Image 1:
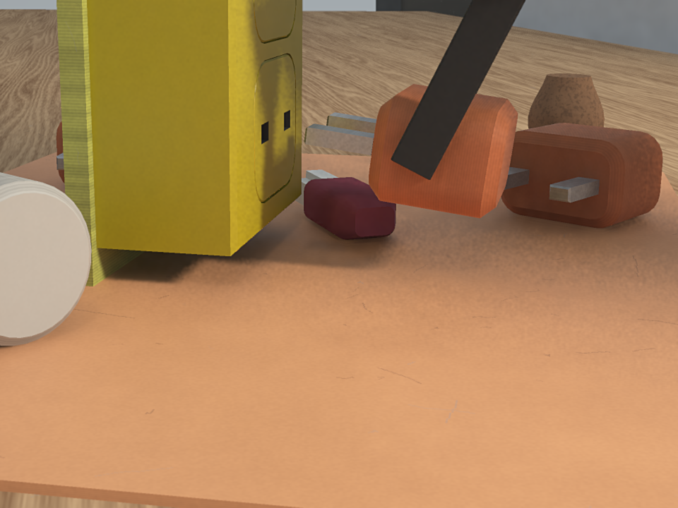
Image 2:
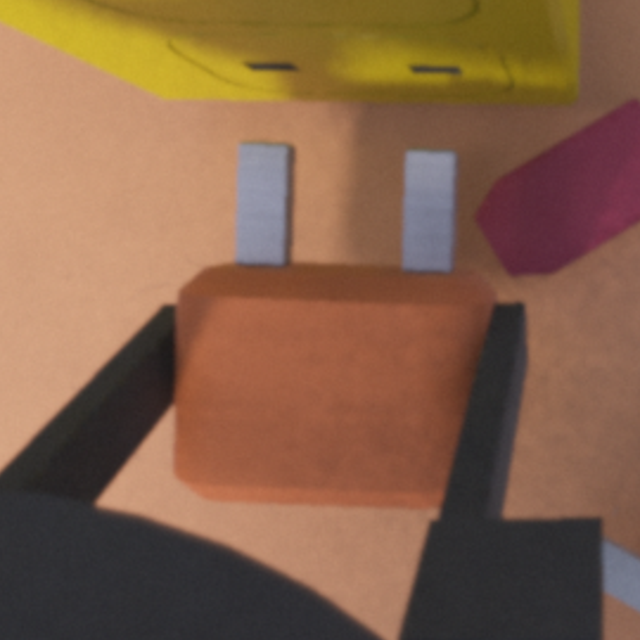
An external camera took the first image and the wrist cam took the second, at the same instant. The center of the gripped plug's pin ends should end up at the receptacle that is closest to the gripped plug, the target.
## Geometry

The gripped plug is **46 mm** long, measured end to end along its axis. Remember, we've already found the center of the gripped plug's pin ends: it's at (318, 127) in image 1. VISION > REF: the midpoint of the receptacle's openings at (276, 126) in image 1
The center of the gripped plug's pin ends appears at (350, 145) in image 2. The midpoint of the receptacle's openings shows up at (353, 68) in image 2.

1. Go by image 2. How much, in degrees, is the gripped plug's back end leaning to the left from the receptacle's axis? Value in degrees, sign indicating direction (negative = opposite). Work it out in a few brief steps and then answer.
Tip at (350, 145)
30 mm back along its center line: (343, 368)
If it were straight, that would be at (343, 371)
The difference has a component of 0.5 px to the right
At about 7.82 px/mm, that's 0.5 / 7.82 = 0.1 mm
Its back end leans asin(0.1 / 30) = 0° that way
=> 0
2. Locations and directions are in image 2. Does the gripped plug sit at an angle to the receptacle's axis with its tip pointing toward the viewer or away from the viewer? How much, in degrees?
Toward, 7°
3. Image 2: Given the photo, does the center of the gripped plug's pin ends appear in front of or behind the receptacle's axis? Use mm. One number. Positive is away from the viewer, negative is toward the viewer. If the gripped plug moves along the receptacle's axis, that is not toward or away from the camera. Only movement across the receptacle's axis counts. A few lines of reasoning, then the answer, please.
Image 2: tip at (350, 145), receptacle at (353, 68)
Image 1: tip at (318, 127), receptacle at (276, 126)
Let g be the gap along the axis, d the offset away from image 2's camera, and s the offset to the right in image 2
s ≈ -0.1 mm
In image 2 it looks 10.2 mm out along the axis: 0.97 g + 0.22 d = 10.2
In image 1 it looks -0.2 mm across the axis (down is positive): 0.99 d + 0.11 s = -0.2
Solving: g = 10.6 mm, d = -0.2 mm
=> -0.2
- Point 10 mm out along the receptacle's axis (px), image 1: (316, 127)
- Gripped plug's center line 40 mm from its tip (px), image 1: (482, 154)
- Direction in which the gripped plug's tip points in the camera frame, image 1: [-0.97, -0.18, 0.18]
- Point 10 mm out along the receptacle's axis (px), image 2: (351, 142)
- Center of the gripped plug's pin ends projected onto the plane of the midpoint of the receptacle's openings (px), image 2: (353, 68)
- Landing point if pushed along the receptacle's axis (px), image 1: (276, 125)
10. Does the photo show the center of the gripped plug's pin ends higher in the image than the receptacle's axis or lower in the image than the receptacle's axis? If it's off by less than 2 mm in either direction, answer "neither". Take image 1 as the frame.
neither
